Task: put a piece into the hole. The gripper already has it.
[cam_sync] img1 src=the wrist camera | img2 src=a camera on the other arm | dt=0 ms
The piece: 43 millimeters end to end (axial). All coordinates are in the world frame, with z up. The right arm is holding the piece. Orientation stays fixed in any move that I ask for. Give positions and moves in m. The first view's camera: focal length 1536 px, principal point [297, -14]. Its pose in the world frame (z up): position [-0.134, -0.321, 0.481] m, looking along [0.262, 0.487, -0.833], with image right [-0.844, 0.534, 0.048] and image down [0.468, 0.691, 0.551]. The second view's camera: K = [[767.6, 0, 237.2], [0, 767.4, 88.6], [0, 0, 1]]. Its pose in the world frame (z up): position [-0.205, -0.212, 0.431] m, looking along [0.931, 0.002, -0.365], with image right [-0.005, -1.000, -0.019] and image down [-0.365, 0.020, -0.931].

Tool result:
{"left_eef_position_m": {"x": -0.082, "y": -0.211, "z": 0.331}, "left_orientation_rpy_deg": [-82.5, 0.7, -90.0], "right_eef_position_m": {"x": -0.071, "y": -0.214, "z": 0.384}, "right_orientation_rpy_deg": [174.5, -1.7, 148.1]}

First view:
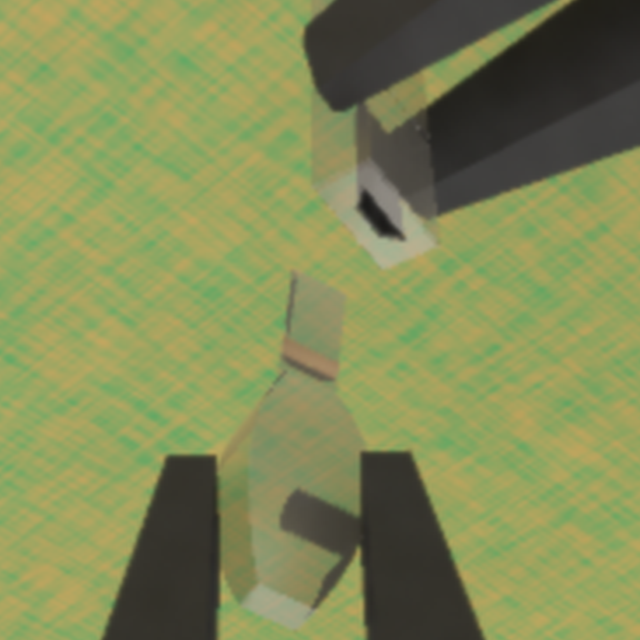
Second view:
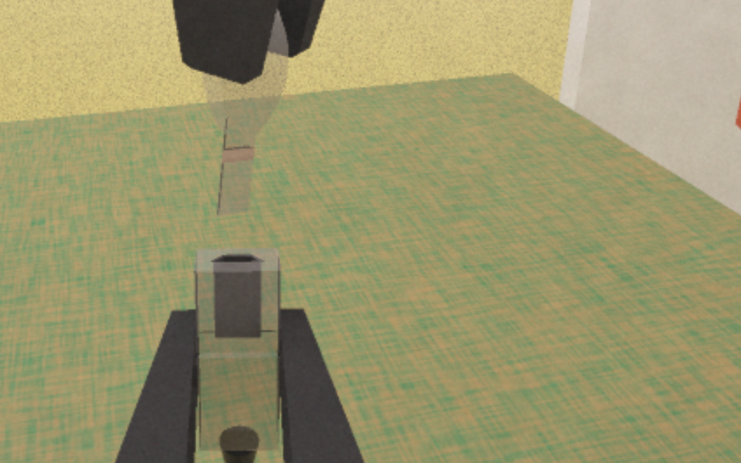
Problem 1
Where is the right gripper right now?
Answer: {"x": -0.071, "y": -0.214, "z": 0.384}
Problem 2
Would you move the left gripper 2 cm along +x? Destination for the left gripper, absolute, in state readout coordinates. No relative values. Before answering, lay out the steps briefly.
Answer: Now at {"x": -0.082, "y": -0.211, "z": 0.331}
Move by {"x": 0.020, "y": 0.000, "z": 0.000}
x: -0.082 + 0.020 = -0.062
y: -0.211 + 0.000 = -0.211
z: 0.331 + 0.000 = 0.331
Final answer: {"x": -0.062, "y": -0.211, "z": 0.331}
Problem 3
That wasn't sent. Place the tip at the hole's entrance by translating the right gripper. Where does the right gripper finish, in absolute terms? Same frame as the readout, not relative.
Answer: {"x": -0.080, "y": -0.215, "z": 0.380}
